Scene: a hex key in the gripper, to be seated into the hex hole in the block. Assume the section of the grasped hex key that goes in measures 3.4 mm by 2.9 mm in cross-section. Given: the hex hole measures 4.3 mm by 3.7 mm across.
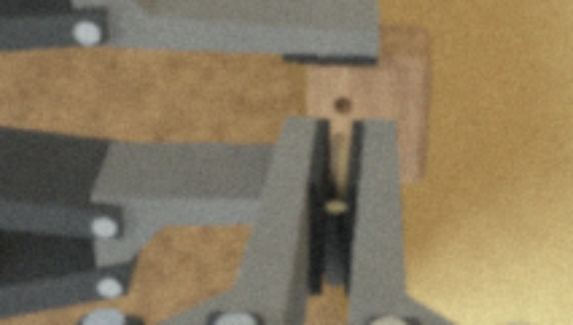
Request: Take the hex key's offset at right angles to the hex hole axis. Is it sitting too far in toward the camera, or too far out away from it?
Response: Too far in toward the camera
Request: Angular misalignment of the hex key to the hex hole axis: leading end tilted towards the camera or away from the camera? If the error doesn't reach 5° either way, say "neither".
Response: Away
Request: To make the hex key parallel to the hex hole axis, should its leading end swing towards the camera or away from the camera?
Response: Towards
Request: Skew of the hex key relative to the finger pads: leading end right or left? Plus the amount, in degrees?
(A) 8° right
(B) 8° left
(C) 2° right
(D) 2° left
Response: D
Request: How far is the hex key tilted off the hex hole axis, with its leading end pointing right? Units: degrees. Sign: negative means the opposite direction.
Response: -1
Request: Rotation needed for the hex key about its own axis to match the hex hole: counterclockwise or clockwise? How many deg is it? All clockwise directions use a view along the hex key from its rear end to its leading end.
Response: Can't tell exactly from this view: somewhere between 9° clockwise and 33° counterclockwise. A closer look or another angle would help.
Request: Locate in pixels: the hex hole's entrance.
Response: (342, 105)
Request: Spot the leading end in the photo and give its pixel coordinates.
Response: (340, 139)
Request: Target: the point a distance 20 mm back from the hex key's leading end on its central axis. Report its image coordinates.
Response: (337, 186)
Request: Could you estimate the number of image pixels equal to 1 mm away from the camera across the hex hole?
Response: 4.4
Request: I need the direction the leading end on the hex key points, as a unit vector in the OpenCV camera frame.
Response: [-0.03, -0.28, 0.96]
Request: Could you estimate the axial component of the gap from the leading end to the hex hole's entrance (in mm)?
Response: 19.8
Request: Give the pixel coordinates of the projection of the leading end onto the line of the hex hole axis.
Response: (336, 161)
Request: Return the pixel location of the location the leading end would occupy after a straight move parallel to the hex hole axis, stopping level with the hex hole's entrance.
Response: (347, 85)
